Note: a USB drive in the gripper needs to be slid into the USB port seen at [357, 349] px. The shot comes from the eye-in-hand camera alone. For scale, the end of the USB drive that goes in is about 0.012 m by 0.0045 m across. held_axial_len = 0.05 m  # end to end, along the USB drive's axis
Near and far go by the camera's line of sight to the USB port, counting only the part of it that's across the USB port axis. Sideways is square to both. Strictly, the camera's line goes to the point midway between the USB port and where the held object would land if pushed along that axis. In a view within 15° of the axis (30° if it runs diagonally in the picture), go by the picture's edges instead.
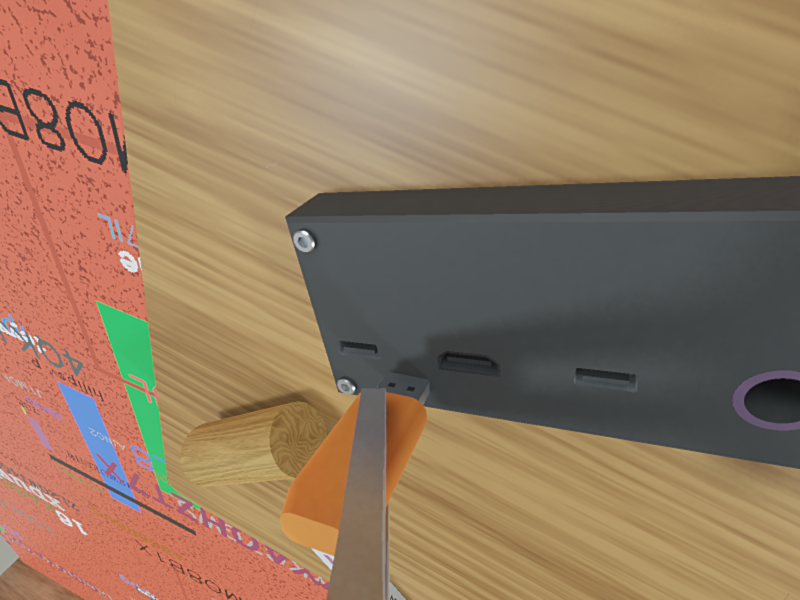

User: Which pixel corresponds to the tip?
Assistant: [408, 382]
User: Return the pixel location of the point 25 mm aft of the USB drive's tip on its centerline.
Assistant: [371, 442]
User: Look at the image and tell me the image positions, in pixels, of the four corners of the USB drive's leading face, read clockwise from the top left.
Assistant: [388, 371], [429, 379], [429, 393], [388, 384]
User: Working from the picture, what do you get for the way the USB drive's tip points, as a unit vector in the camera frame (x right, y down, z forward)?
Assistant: [0.36, -0.40, 0.84]
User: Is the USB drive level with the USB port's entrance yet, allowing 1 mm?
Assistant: yes
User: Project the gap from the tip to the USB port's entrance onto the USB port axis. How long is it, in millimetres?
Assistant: 1 mm
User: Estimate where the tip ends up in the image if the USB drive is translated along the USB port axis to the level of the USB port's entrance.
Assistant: [409, 380]
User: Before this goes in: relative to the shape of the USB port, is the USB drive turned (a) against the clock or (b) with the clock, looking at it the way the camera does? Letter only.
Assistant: b
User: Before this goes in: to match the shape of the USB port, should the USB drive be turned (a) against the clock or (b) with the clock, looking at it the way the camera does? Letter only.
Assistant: a
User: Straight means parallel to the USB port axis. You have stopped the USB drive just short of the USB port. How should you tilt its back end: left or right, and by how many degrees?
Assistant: Right, 3°
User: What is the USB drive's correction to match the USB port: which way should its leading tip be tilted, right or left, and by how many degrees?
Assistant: Left, 3 degrees
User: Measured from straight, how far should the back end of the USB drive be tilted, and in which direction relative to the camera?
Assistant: 8°, away from the camera
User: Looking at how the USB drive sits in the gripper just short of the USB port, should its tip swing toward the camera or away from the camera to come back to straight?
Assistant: Its tip should swing 8° toward the camera.
